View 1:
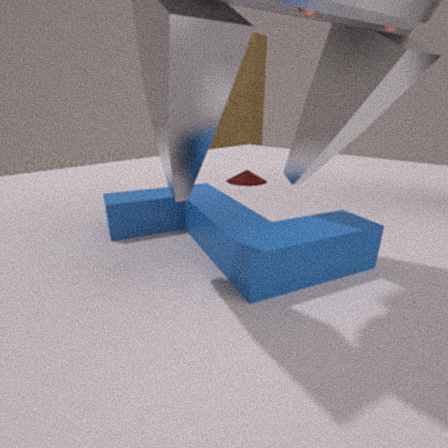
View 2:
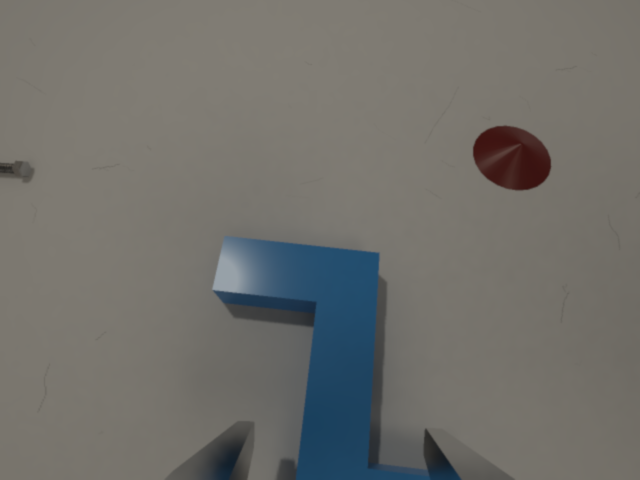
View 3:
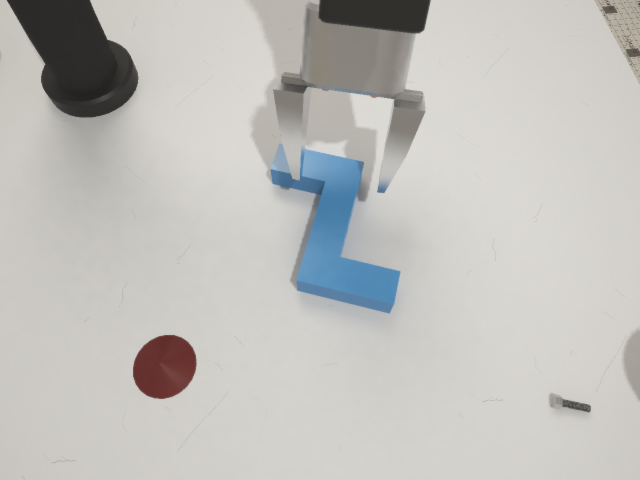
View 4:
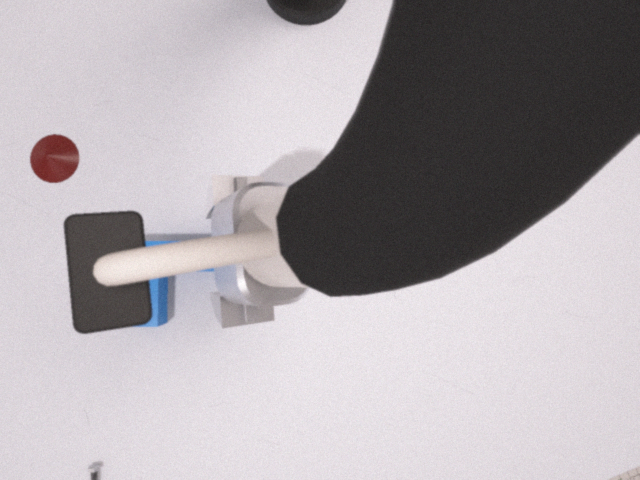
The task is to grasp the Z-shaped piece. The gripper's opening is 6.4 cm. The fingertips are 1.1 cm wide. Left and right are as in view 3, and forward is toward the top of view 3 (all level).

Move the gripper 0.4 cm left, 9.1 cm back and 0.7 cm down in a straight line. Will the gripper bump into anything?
No.
